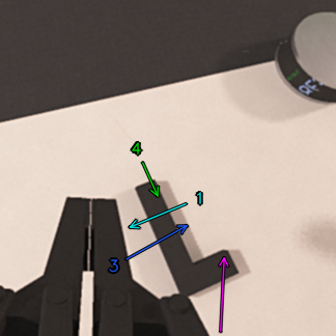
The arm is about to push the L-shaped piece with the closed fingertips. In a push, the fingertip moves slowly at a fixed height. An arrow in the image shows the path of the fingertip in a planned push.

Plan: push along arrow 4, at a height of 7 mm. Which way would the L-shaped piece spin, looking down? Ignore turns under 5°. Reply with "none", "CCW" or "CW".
none
